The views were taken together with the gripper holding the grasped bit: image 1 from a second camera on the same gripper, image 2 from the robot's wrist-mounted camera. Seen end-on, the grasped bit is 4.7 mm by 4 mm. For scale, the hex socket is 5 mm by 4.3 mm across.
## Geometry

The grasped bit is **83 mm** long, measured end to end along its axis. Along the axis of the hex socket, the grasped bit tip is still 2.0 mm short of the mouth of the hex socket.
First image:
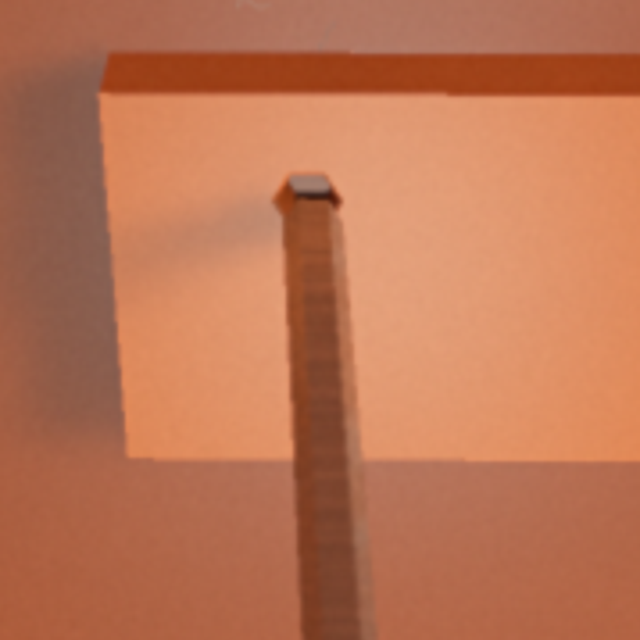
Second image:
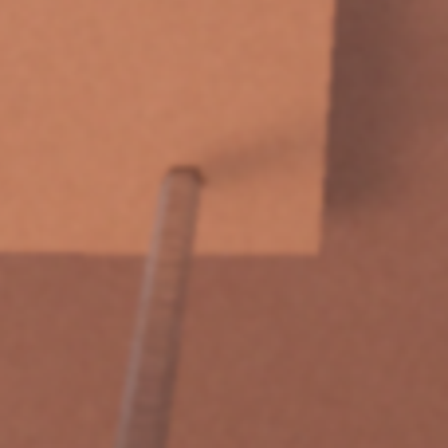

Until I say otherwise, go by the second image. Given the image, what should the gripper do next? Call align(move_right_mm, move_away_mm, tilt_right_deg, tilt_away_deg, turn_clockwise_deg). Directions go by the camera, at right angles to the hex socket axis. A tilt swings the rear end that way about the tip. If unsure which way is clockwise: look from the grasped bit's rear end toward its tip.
align(0.4, 0.6, 4, 1, -3)
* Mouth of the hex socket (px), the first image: (307, 201)
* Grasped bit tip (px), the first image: (312, 220)
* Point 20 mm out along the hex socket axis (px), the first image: (295, 336)
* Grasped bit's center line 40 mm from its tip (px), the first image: (332, 530)
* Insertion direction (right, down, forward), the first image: [0.01, -0.60, 0.80]
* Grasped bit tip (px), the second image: (181, 188)
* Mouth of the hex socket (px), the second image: (185, 184)
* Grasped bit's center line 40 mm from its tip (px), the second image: (148, 392)
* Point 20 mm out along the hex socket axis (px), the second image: (185, 279)
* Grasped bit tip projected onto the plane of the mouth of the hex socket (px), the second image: (181, 179)
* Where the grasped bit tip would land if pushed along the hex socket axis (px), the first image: (313, 208)

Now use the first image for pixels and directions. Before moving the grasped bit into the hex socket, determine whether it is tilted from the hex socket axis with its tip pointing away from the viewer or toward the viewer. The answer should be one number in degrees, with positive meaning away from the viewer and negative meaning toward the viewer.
-1

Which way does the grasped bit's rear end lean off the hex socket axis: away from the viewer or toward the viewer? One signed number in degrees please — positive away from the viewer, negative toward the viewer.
+1

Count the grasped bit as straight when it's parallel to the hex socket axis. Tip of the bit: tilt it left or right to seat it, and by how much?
Right by 4°

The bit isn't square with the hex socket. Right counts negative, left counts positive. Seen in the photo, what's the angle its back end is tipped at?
-4°
